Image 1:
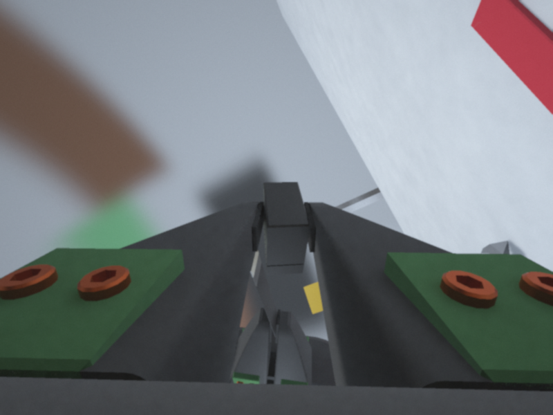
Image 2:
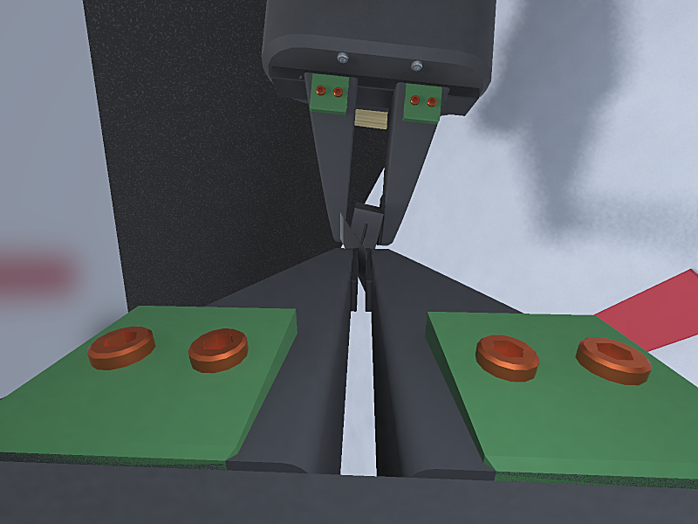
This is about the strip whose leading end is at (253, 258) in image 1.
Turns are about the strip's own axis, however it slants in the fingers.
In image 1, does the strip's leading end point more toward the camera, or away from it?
Toward
